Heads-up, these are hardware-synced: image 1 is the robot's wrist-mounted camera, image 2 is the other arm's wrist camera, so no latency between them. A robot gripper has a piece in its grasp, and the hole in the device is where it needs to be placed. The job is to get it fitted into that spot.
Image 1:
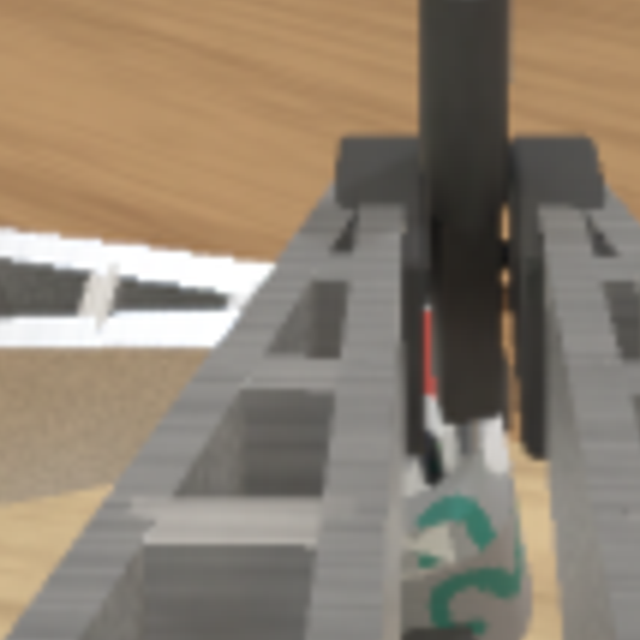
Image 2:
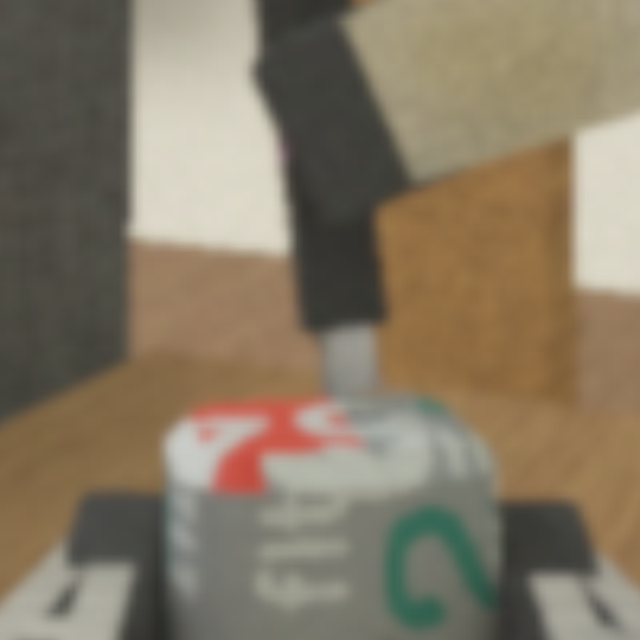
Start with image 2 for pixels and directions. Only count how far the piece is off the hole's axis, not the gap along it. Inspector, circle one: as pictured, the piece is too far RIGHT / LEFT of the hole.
Left

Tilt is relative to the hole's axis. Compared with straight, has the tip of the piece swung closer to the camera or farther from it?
closer

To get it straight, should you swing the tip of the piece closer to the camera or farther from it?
farther

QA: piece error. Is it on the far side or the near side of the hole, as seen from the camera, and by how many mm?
Far side, 2.9 mm

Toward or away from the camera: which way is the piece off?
Away from the camera

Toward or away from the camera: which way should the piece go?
Toward the camera

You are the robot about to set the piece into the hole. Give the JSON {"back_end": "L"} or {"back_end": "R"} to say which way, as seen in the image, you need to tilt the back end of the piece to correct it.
{"back_end": "R"}

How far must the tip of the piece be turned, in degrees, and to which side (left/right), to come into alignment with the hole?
7 degrees, left
